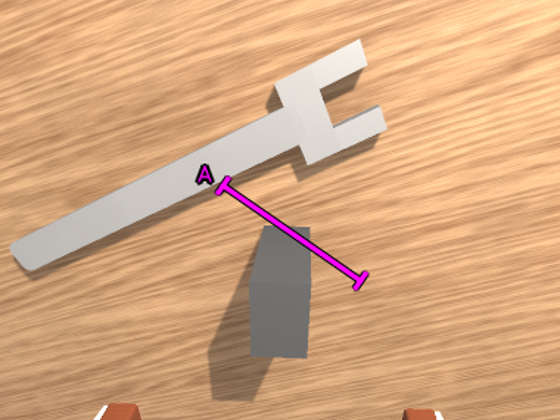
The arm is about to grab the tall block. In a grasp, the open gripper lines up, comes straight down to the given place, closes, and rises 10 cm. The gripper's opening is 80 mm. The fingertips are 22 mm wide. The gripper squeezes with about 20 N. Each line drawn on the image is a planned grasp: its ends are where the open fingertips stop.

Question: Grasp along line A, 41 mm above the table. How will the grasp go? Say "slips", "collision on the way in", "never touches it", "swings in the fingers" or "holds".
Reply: slips
